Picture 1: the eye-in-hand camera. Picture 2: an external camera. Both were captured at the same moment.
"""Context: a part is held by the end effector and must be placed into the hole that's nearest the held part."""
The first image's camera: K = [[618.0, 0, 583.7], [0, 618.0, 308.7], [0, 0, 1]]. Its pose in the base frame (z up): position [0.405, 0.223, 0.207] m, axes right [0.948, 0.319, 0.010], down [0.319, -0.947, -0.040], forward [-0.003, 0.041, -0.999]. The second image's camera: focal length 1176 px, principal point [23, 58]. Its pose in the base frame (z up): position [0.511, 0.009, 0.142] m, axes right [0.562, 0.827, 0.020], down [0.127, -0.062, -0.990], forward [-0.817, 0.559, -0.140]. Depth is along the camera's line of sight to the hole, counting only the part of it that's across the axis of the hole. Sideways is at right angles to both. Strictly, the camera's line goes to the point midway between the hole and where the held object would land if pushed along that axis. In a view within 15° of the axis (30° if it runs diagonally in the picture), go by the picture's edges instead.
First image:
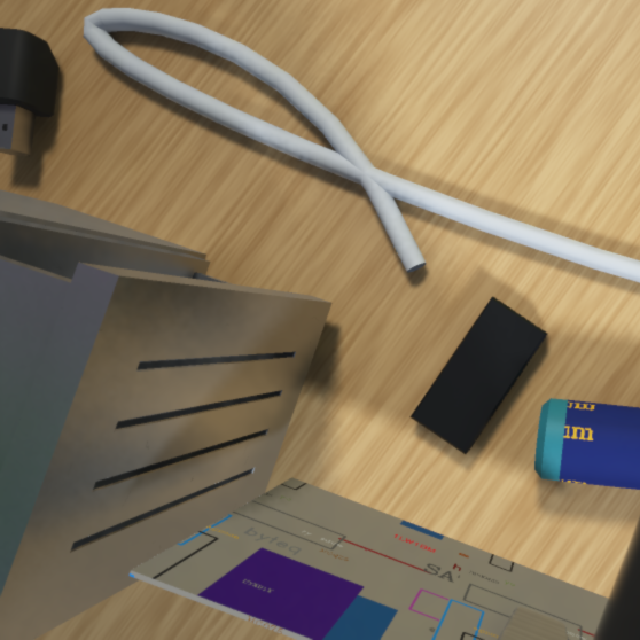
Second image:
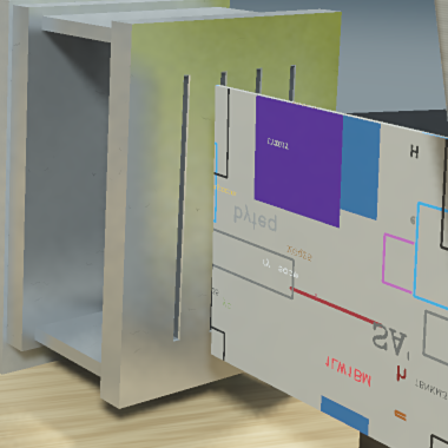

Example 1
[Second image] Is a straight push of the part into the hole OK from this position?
No. Turn the part 2.3 deg clockwise, as seen from its back end. Then guide it straight in.
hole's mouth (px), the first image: [182, 500]
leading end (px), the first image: [227, 515]
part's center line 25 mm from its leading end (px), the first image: [342, 559]
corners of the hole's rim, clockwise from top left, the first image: [79, 541], [252, 469], [250, 474], [76, 548]
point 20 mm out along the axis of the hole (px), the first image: [276, 532]
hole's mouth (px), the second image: [181, 209]
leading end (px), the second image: [214, 221]
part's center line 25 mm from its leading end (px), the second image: [308, 257]
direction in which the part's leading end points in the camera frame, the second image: [-0.53, -0.13, 0.84]
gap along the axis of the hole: 9.5 mm
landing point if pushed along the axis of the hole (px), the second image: [181, 210]
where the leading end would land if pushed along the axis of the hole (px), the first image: [183, 500]
